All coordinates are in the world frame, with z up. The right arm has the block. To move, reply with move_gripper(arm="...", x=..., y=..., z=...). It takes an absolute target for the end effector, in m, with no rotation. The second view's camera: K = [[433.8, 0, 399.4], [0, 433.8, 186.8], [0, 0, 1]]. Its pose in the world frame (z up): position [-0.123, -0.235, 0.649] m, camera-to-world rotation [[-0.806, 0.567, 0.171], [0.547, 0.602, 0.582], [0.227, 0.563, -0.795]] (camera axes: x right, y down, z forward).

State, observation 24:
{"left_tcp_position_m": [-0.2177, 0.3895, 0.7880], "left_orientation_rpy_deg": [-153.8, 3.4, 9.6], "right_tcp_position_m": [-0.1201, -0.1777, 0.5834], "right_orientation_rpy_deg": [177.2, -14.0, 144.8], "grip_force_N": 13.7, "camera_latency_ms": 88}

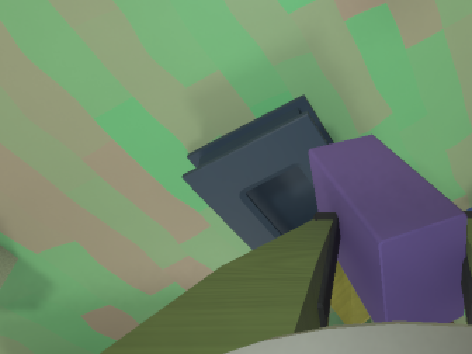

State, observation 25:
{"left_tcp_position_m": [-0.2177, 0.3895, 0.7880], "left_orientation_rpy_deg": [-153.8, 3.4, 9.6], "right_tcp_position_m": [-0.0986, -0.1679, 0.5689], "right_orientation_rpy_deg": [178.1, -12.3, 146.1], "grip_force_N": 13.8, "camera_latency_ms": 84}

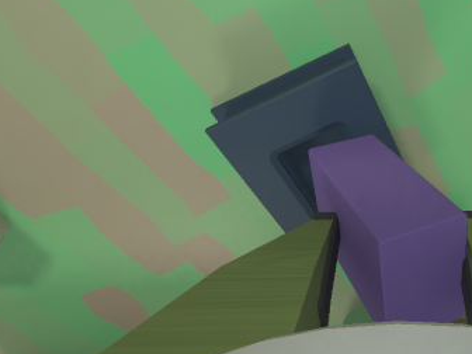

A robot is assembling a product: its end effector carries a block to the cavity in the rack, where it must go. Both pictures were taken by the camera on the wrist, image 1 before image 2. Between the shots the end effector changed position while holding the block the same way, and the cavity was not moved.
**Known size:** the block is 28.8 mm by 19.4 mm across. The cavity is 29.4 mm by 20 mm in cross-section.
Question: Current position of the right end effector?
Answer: [-0.0986, -0.1679, 0.5689]
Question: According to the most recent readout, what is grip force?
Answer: 13.8 N
